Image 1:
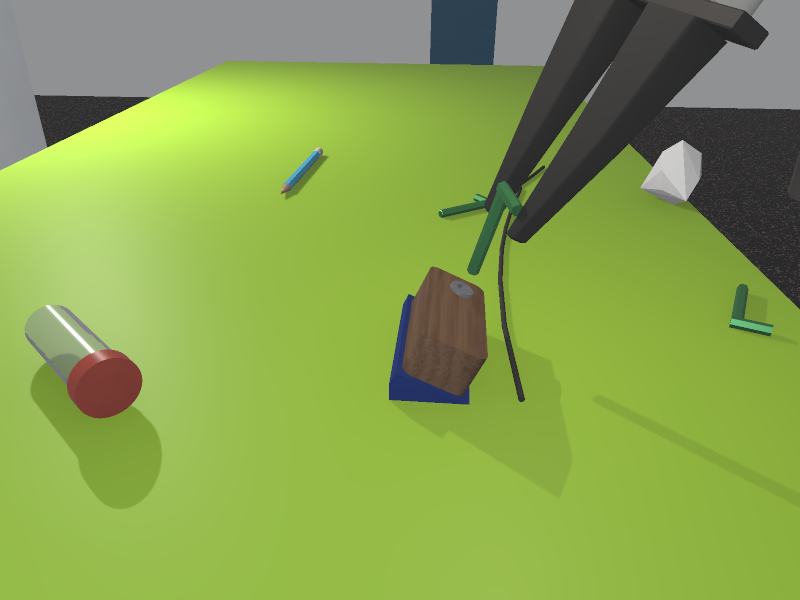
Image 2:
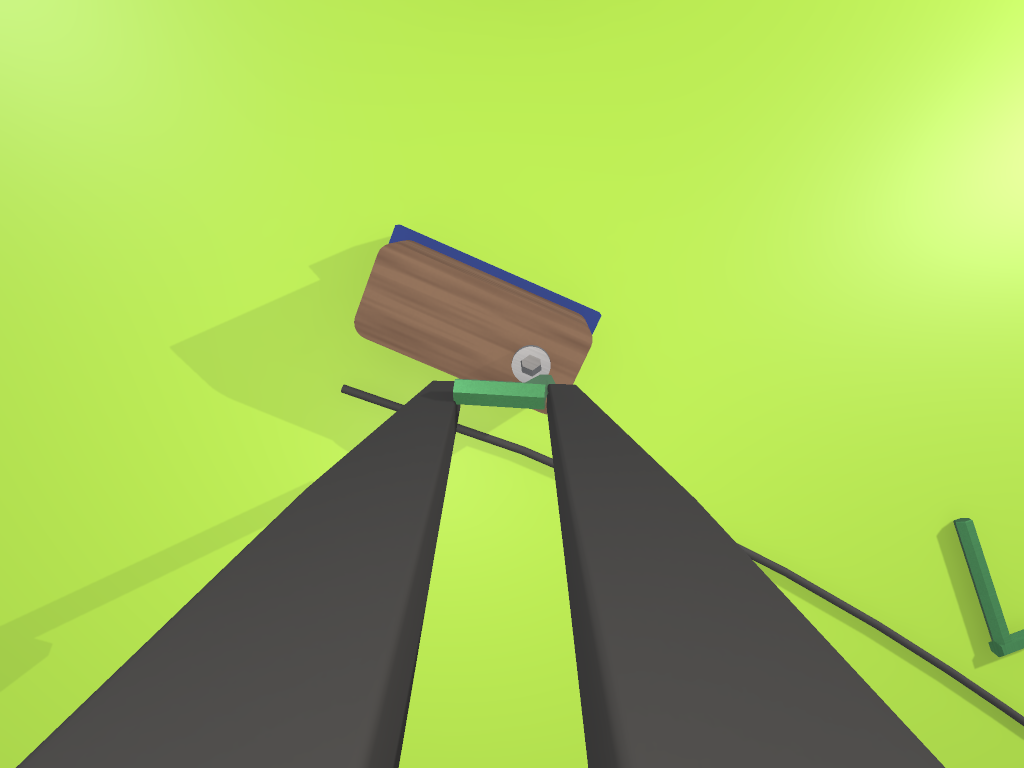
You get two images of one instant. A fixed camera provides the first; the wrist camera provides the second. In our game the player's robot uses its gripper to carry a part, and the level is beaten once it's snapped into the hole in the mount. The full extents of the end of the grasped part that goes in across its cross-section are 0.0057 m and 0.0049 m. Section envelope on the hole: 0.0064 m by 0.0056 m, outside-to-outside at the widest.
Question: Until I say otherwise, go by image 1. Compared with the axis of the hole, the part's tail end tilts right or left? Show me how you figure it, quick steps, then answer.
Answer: Tip at (472, 272)
30 mm back along its center line: (494, 217)
If it were straight, that would be at (504, 216)
The difference has a component of 8.9 px left
At about 2.33 px/mm, that's 8.9 / 2.33 = 3.8 mm
Its tail end leans asin(3.8 / 30) = 7° that way, so its tip points right
Final answer: left
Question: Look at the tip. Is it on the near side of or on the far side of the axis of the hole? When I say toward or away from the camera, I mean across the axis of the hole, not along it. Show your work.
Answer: Image 1: tip at (472, 272), hole at (462, 287)
Image 2: tip at (545, 383), hole at (531, 365)
Let g be the gap along the axis, d the offset away from image 1's camera, and s the offset to the right in image 1
s ≈ 0.3 mm
In image 1 it looks 8.3 mm out along the axis: 0.92 g + 0.4 d = 8.3
In image 2 it looks 4.1 mm across the axis (right is positive): 0.82 d - 0.57 s = 4.1
Solving: g = 6.8 mm, d = 5.2 mm
Final answer: far side
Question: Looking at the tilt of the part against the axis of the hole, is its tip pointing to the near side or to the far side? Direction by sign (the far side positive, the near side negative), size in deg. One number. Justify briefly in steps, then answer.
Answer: If it were straight, the part would be seen about 68° from end-on
It's seen about 57° from end-on
Its tail end leans 68 - 57 = 11° to the near side, so its tip points to the far side
Final answer: 11
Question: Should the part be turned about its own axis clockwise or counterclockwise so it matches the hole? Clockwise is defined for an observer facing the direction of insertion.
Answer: clockwise
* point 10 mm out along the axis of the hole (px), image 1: (473, 270)
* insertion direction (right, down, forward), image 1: [-0.42, 0.78, 0.46]
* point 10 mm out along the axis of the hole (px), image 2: (530, 374)
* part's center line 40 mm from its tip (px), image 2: (532, 394)
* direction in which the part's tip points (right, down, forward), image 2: [0.12, -0.06, 0.99]
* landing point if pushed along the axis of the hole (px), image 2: (545, 376)
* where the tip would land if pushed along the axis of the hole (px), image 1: (465, 284)
